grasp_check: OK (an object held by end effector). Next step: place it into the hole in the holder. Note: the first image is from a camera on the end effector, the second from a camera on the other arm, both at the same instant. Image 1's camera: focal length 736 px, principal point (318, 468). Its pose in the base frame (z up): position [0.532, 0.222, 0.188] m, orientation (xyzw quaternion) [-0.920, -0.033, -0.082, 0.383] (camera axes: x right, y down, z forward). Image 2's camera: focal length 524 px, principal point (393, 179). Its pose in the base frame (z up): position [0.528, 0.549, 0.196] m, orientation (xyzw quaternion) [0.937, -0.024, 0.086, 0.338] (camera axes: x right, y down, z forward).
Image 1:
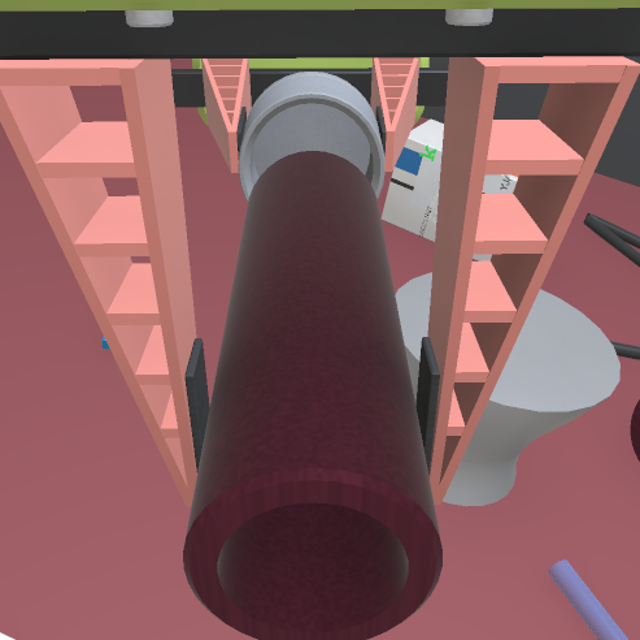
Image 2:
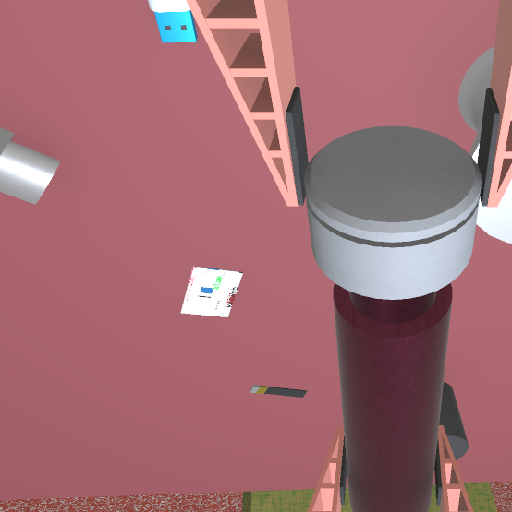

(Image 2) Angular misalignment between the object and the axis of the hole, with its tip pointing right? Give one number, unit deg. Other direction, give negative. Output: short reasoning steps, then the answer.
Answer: Tip at (392, 289)
50 mm back along its center line: (391, 384)
If it were straight, that would be at (392, 380)
The difference has a component of 0.7 px left
At about 2.71 px/mm, that's 0.7 / 2.71 = 0.3 mm
Its tail end leans asin(0.3 / 50) = 0° that way
So: 0

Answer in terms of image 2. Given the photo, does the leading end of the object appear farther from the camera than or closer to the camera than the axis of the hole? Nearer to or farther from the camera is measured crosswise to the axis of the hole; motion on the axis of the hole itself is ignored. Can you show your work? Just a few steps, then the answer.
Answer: Image 2: tip at (392, 289), hole at (392, 238)
Image 1: tip at (313, 220), hole at (311, 172)
Let g be the gap along the axis, d the offset away from image 2's camera, and s the offset to the right in image 2
s ≈ 0.2 mm
In image 2 it looks 15.9 mm out along the axis: 0.73 g - 0.68 d = 15.9
In image 1 it looks 12.5 mm out along the axis: 0.34 g + 0.94 d = 12.5
Solving: g = 25.6 mm, d = 4.1 mm
So: farther

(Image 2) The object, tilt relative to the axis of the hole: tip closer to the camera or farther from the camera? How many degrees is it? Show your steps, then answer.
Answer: Tip at (392, 289)
50 mm back along its center line: (391, 384)
If it were straight, that would be at (392, 380)
The difference has a component of 4.4 px closer to the camera
At about 2.46 px/mm, that's 4.4 / 2.46 = 1.8 mm
Its tail end leans asin(1.8 / 50) = 2° that way, so its tip points farther from the camera
So: 2 degrees farther
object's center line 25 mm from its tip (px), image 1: (313, 257)
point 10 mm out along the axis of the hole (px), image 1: (312, 184)
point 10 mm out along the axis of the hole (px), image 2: (392, 263)
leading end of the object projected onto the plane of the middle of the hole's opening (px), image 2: (393, 228)
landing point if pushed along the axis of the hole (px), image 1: (312, 185)
